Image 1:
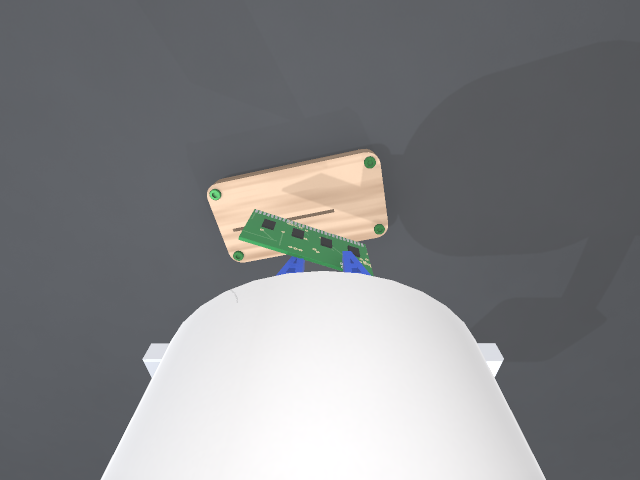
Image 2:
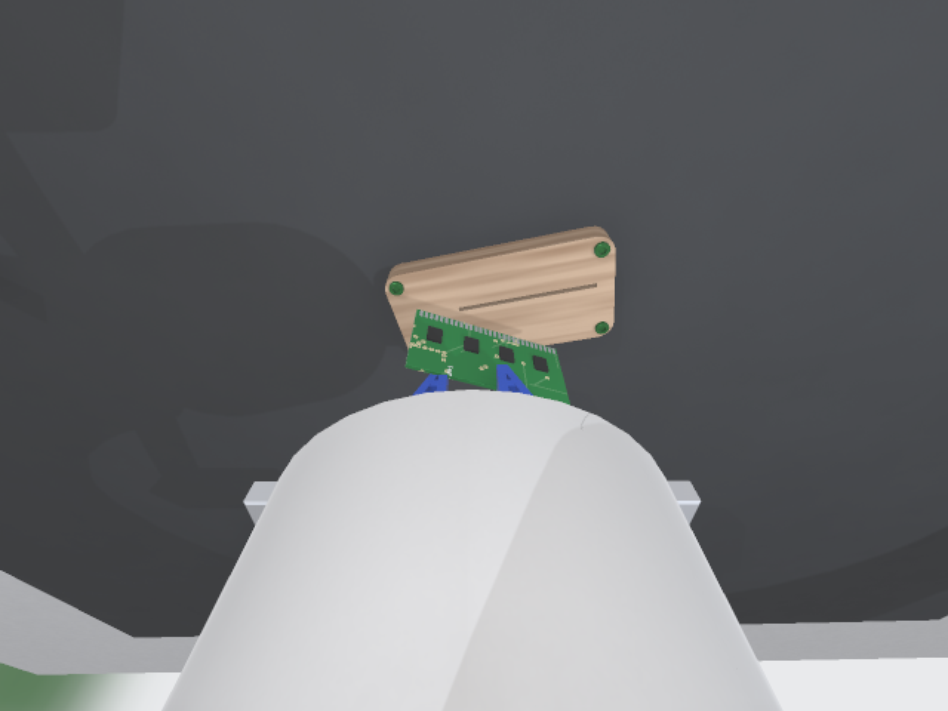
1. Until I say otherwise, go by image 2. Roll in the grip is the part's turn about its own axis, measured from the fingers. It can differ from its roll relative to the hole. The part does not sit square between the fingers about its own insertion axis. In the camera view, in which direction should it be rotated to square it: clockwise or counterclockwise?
Counterclockwise

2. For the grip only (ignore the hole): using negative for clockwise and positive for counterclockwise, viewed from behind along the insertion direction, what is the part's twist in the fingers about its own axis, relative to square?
-19°

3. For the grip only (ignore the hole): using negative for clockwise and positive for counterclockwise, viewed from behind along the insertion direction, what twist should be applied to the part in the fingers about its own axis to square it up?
19°

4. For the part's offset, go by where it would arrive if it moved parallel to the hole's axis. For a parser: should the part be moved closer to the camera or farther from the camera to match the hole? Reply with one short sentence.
It should be moved closer to the camera.

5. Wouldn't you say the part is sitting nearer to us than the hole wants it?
No

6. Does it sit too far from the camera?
Yes.

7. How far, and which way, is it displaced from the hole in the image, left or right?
17.2 mm left

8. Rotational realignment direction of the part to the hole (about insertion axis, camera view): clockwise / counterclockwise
counterclockwise

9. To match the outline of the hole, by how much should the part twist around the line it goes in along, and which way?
Anticlockwise, 31°.
